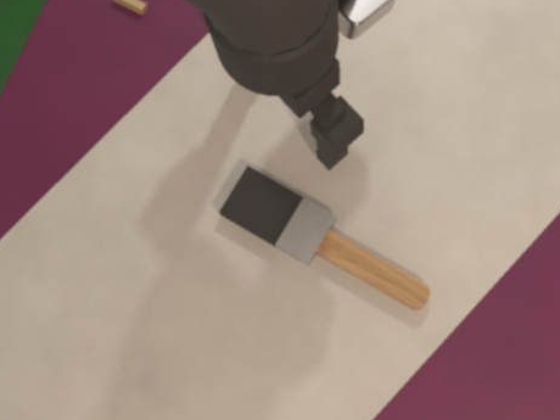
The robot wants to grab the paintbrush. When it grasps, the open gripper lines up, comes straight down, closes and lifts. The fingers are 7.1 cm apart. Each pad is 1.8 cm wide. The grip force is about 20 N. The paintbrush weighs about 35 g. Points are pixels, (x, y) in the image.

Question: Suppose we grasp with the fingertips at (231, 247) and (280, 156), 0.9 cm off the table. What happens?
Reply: It's held firmly, and lifts cleanly.
